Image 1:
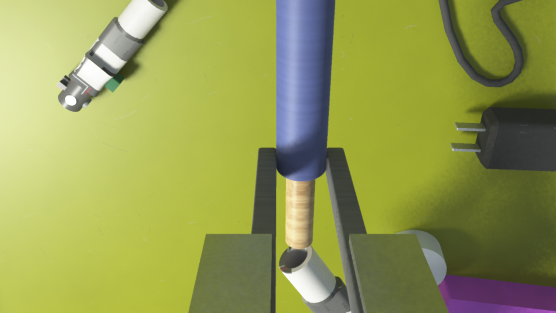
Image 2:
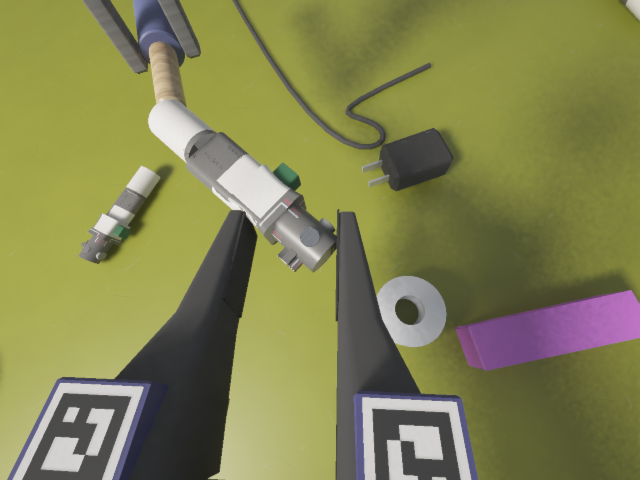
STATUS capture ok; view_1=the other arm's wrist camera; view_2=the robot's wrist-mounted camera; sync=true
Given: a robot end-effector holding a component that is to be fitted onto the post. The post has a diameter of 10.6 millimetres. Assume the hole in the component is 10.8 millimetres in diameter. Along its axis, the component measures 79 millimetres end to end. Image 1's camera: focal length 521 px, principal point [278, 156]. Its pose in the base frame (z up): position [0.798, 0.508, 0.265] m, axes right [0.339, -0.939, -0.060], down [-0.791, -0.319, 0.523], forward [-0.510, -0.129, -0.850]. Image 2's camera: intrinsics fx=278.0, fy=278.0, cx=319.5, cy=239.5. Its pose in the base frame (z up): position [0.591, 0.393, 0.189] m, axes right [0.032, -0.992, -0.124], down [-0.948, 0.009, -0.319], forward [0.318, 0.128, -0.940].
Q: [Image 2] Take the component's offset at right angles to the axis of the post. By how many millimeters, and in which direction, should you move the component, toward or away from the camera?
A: 1.1 mm away from the camera
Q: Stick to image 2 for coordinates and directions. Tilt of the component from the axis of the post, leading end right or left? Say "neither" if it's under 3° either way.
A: left
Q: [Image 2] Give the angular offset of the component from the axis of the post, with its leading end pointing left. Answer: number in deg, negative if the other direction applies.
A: 29.0
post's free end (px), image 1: [299, 242]
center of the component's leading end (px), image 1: [295, 257]
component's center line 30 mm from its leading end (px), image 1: [329, 299]
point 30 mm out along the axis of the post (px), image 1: [297, 297]
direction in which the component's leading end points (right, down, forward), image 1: [-0.50, -0.70, -0.51]
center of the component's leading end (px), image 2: [168, 119]
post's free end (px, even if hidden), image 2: [172, 110]
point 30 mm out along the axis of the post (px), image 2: [183, 172]
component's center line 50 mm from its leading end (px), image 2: [261, 199]
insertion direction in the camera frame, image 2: [-0.31, -0.89, 0.34]
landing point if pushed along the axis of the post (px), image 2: [166, 107]
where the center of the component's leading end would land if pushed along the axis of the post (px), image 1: [295, 245]
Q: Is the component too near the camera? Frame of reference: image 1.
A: Yes
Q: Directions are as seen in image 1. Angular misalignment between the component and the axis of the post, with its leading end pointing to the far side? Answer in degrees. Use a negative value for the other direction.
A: -6.1
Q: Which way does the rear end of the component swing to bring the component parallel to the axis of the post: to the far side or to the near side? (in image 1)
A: near side
